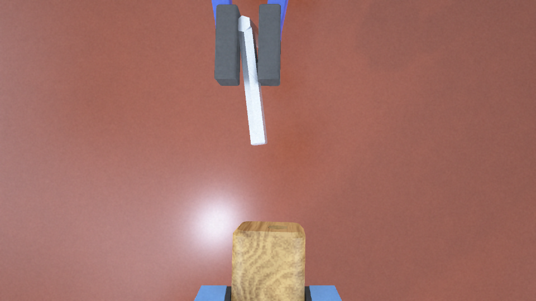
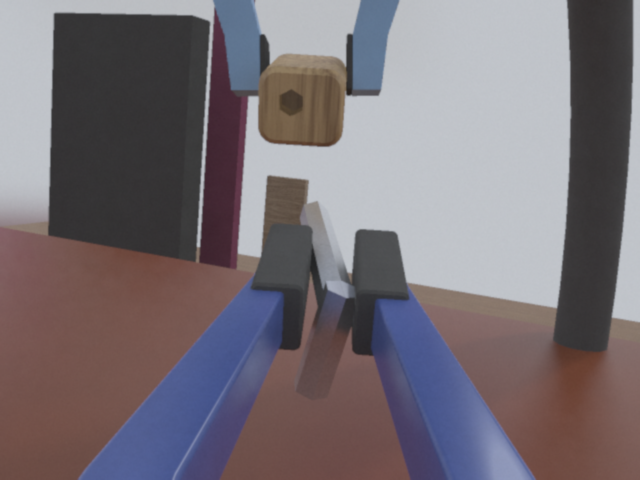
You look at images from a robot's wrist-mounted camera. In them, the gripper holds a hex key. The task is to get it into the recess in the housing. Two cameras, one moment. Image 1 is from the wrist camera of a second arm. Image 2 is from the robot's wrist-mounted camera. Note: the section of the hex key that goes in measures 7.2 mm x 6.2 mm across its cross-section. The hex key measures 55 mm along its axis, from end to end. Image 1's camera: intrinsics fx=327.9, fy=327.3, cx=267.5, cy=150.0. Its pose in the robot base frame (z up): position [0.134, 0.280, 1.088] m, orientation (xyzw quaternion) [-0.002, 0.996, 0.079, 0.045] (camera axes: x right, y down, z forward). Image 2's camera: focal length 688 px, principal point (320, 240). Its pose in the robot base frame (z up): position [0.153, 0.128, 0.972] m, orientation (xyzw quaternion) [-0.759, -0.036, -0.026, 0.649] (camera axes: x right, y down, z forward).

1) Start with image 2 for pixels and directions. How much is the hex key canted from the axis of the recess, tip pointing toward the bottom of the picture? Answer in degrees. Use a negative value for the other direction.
-0.9

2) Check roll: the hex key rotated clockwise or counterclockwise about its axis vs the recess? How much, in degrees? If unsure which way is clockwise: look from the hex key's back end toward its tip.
13.0° clockwise

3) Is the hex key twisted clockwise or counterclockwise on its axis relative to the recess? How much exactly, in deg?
13.0° clockwise

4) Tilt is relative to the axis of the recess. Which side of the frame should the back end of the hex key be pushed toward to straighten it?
Left

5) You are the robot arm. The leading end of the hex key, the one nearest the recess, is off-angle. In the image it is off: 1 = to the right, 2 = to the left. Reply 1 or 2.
2

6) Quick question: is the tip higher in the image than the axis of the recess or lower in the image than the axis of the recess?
lower

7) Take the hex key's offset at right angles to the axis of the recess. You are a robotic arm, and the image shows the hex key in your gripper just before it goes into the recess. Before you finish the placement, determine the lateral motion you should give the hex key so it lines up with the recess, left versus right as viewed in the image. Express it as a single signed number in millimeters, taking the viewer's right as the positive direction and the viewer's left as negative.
-7.8 mm

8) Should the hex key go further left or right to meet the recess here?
left

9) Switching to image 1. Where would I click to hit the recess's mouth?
(277, 227)

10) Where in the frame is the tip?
(259, 144)

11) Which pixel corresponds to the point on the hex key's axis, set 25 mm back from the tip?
(252, 86)

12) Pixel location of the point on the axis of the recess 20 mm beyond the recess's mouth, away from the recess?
(278, 170)

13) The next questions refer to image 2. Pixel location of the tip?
(313, 213)

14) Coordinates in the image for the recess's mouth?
(291, 102)

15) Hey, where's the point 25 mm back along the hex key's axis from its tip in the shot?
(323, 251)

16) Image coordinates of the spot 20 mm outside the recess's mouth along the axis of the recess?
(284, 115)

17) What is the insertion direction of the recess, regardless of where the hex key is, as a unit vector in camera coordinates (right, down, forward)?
[0.04, -0.35, 0.94]

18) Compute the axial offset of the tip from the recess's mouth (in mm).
30.4

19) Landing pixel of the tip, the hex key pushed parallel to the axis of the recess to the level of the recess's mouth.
(318, 180)

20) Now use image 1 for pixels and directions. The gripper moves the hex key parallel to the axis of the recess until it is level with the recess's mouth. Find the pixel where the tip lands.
(257, 216)
